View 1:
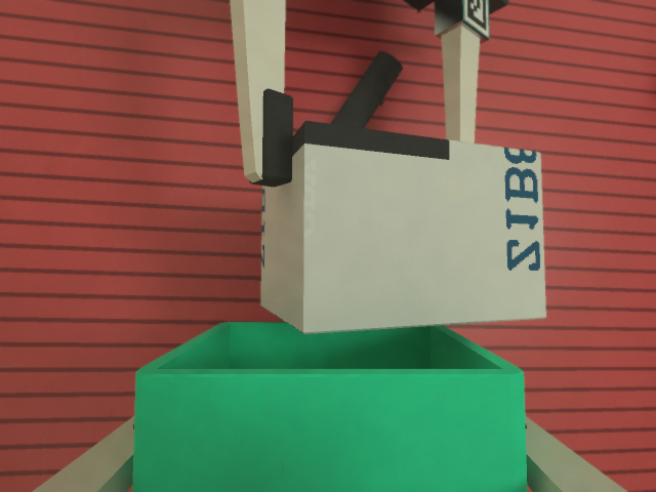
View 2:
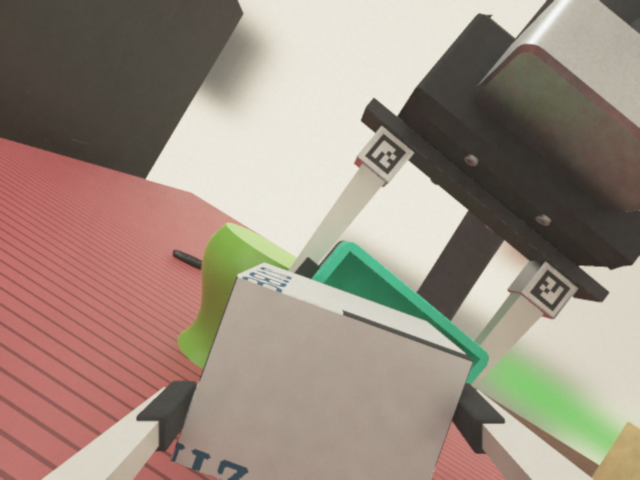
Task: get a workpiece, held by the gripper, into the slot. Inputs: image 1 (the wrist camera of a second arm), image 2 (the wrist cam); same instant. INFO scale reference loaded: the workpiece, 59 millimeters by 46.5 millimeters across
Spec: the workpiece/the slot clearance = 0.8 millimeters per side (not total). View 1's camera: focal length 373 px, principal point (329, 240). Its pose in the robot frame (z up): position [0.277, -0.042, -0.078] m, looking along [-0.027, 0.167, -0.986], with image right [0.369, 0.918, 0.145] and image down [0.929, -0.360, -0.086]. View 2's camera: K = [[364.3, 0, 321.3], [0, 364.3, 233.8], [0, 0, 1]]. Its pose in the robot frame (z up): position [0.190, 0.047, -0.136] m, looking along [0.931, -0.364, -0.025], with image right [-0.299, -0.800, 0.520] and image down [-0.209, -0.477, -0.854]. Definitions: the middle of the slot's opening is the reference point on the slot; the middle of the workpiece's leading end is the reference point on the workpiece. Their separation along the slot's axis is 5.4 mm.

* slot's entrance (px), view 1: (329, 340)
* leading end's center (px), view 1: (386, 311)
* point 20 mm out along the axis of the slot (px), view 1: (329, 256)
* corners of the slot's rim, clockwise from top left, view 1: (156, 368), (230, 323), (429, 323), (503, 368)
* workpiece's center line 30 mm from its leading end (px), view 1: (385, 199)
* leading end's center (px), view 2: (322, 355)
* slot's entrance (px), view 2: (372, 356)
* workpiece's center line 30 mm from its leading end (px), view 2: (321, 393)
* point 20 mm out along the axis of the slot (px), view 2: (381, 378)
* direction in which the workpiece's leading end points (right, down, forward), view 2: [0.00, 0.00, 1.00]
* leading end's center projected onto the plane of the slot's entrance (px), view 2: (322, 350)
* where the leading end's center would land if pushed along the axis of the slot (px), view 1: (386, 332)

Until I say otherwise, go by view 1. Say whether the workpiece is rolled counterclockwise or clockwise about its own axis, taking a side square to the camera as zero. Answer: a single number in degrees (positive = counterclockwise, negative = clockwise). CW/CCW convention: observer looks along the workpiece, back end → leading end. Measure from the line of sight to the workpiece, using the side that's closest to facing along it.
28.4

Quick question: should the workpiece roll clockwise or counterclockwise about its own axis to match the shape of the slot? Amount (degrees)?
clockwise, 19.8°

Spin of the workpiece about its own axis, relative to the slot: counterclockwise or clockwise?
counterclockwise

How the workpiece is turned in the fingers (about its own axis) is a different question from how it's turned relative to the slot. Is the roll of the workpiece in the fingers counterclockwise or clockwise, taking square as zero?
clockwise

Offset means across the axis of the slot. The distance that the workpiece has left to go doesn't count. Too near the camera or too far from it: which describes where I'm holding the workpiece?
Too far from it.

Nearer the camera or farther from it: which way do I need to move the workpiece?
Nearer the camera.
